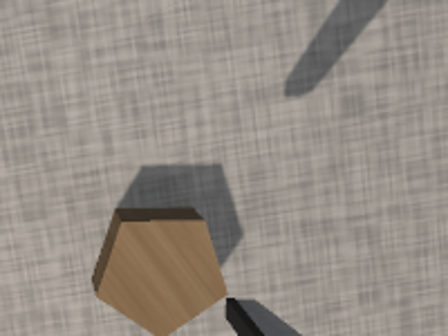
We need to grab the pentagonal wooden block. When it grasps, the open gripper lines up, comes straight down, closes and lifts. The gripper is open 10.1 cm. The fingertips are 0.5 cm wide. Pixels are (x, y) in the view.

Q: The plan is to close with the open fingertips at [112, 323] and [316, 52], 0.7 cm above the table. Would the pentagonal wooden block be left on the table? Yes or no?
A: No
